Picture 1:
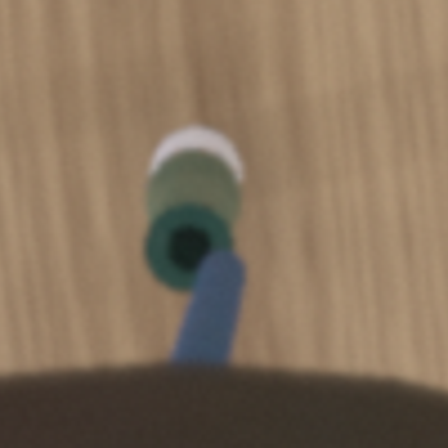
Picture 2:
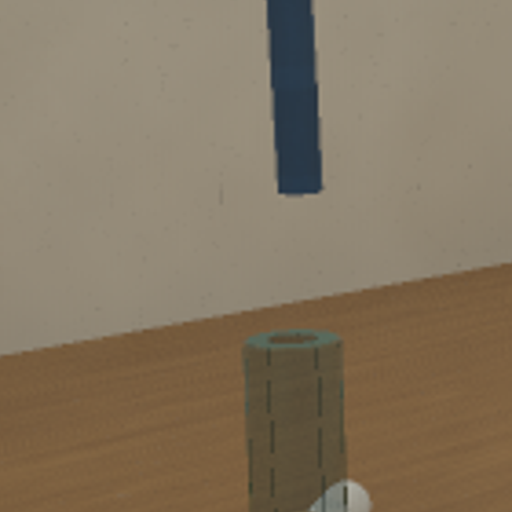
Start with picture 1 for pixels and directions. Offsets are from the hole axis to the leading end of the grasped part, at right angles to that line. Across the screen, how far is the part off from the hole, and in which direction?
5 mm to the right
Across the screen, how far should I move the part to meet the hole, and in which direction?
5 mm to the left
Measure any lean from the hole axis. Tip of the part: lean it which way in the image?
Left
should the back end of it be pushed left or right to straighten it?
right
